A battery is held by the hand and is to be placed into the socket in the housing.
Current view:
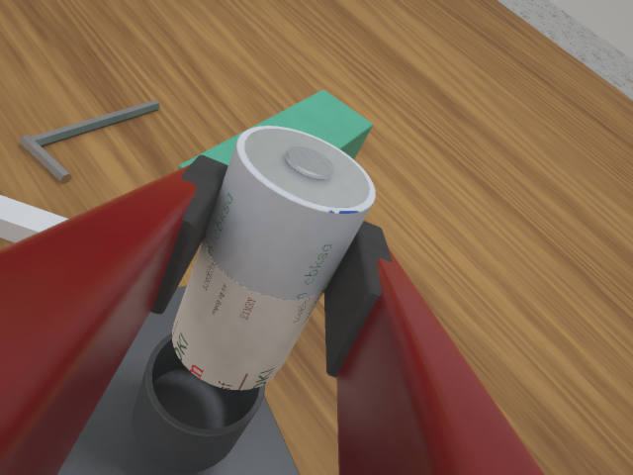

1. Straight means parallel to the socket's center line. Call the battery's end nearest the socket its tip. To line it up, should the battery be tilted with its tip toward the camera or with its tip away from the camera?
Tilt it 9° with its tip away from the camera.
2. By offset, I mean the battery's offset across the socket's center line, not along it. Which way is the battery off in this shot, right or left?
It's off to the right.
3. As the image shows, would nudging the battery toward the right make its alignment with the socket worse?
Yes
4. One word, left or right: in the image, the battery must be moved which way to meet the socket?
left
